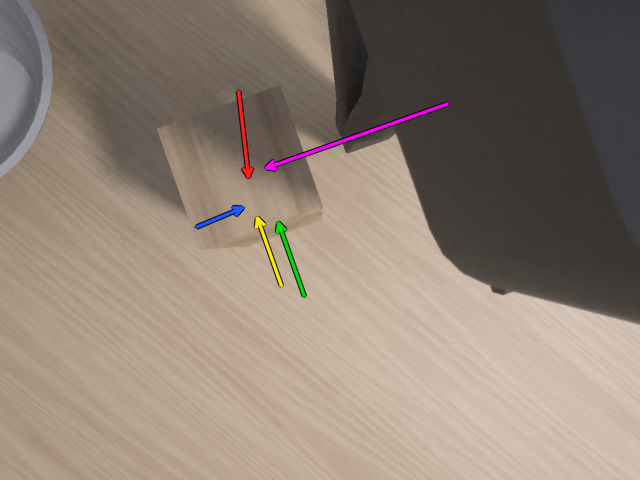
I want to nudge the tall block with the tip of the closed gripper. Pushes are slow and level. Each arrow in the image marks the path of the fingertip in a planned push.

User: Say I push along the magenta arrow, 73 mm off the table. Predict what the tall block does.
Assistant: It starts to tip over.
